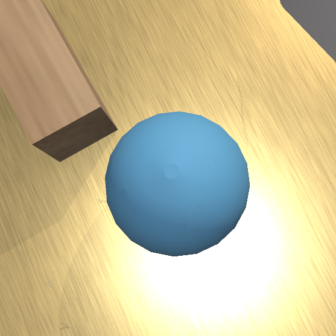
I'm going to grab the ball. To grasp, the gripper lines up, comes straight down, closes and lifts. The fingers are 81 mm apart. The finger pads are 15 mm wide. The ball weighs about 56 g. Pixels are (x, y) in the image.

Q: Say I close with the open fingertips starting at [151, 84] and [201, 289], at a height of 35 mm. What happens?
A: It's held firmly, and lifts cleanly.
